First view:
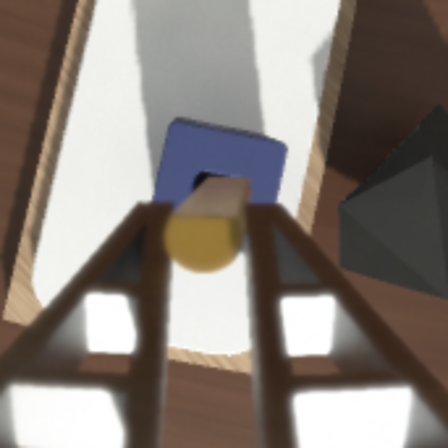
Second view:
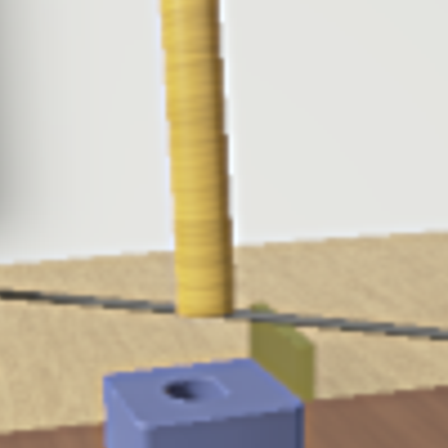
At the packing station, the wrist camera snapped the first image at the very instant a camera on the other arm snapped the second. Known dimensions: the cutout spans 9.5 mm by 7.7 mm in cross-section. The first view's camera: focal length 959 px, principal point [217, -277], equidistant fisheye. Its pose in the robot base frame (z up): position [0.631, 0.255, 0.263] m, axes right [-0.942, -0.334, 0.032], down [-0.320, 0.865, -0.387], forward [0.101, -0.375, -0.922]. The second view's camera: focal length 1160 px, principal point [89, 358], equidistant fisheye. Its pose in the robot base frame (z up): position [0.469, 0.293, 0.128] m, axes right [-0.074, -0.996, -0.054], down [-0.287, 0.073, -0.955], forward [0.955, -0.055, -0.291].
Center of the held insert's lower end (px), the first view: [228, 190]
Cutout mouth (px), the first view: [217, 189]
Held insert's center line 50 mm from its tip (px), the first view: [214, 216]
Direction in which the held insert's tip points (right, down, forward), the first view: [0.05, 0.41, 0.91]
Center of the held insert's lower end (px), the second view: [208, 312]
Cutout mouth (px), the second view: [199, 388]
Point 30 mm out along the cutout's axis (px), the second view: [192, 172]
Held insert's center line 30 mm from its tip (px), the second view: [196, 89]
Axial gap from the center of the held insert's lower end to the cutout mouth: 1.1 cm
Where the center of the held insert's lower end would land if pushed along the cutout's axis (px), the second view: [210, 390]
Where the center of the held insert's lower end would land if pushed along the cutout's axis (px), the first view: [226, 185]

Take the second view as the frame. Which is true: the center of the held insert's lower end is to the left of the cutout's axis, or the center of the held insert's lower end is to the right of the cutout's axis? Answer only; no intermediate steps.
Right

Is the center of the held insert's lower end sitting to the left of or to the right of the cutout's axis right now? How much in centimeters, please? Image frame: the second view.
Right, 0.2 cm

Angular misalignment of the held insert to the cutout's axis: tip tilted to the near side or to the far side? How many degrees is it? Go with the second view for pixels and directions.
Near side, 5°

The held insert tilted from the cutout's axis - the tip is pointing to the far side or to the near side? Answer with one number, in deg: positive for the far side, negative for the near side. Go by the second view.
-5
